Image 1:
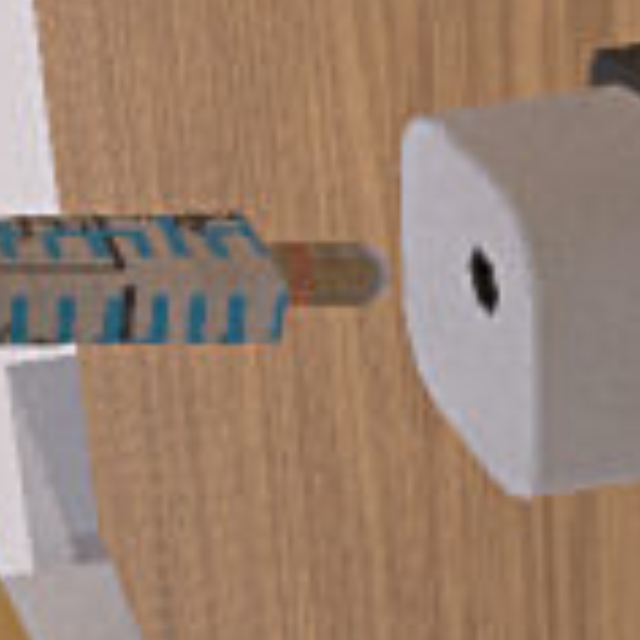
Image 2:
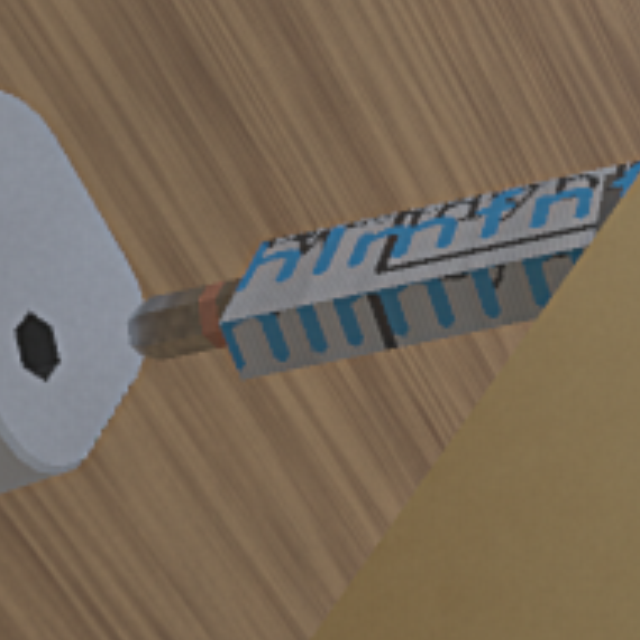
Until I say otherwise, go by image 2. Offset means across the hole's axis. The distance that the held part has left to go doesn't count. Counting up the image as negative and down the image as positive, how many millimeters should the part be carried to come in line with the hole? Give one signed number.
-1.4 mm

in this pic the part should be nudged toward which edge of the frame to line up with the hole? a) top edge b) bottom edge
a

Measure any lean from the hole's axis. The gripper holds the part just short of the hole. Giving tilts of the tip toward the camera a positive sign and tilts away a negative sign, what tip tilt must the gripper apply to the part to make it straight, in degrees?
-4°

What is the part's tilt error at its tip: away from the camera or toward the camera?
The tip is off by 4° toward the camera.

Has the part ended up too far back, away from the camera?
Yes

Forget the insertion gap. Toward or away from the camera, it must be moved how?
Toward the camera

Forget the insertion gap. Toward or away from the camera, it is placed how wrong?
Too far away from the camera

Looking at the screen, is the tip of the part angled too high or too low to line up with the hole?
Too high

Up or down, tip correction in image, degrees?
Down 7°
